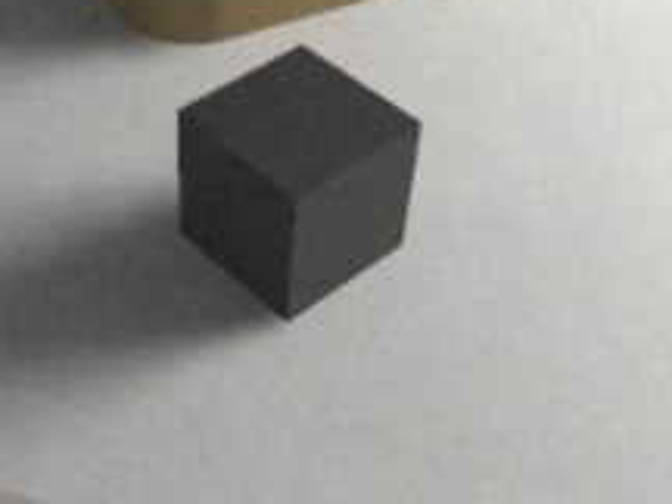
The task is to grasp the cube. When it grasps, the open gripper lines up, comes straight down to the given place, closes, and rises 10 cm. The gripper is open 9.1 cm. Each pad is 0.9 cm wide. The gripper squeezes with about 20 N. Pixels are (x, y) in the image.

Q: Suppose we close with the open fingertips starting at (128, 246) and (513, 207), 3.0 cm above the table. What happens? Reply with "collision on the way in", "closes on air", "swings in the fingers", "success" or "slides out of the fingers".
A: slides out of the fingers
